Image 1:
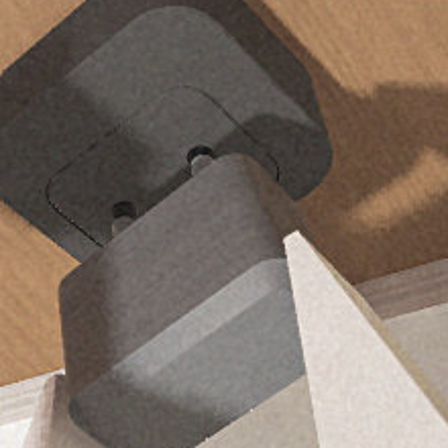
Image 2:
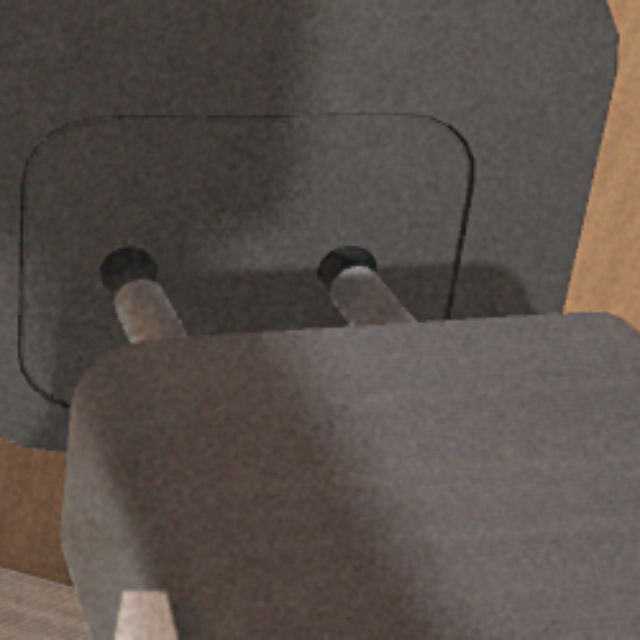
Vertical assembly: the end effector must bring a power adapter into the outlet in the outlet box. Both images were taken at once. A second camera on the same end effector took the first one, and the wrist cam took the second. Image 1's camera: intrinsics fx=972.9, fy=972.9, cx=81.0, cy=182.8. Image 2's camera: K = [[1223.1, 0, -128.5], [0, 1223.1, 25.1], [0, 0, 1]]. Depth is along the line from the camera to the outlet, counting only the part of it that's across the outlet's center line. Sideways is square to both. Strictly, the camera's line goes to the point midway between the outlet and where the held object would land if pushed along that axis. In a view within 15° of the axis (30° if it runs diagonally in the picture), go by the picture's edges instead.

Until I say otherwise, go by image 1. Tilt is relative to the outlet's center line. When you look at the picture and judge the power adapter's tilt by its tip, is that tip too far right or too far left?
The tip is too far left.
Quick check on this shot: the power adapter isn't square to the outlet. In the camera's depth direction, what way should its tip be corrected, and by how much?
Toward the camera, 5°
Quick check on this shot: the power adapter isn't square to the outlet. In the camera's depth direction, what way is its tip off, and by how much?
Away from the camera, 5°
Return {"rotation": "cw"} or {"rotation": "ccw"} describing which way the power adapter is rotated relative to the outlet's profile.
{"rotation": "cw"}
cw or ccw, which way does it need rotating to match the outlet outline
ccw
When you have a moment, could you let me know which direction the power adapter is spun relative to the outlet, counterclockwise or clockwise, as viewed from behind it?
Clockwise
